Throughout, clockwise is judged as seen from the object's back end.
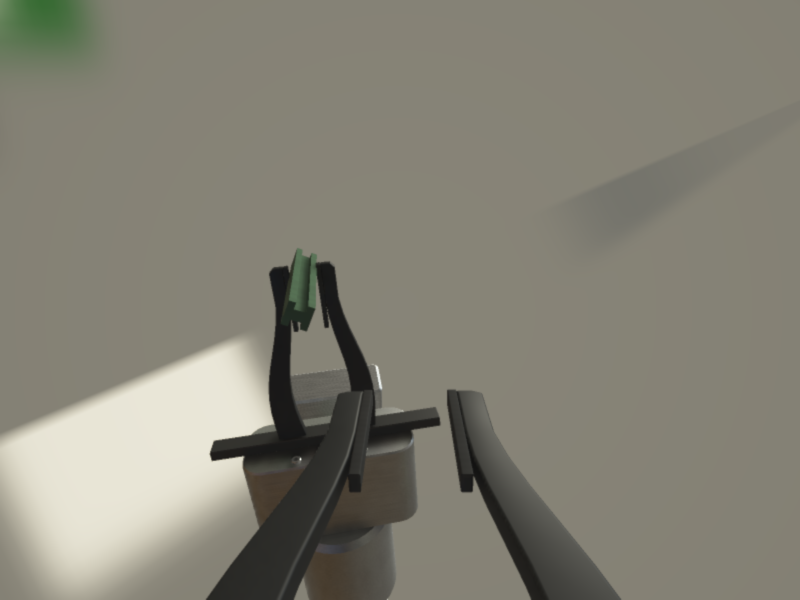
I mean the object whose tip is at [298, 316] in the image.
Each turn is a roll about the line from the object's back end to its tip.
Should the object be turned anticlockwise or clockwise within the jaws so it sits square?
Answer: Clockwise
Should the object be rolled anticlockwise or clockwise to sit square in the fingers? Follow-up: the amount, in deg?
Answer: Clockwise, 26.7°
